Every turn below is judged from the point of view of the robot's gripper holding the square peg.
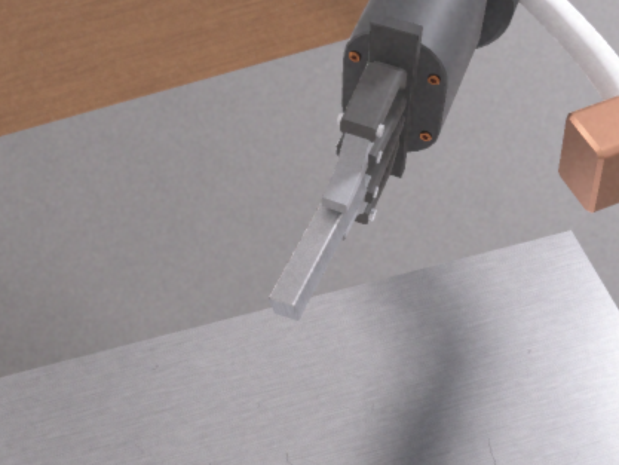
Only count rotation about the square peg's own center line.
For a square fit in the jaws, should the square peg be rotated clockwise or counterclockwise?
Counterclockwise
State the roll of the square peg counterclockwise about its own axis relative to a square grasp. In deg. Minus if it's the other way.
-11.0
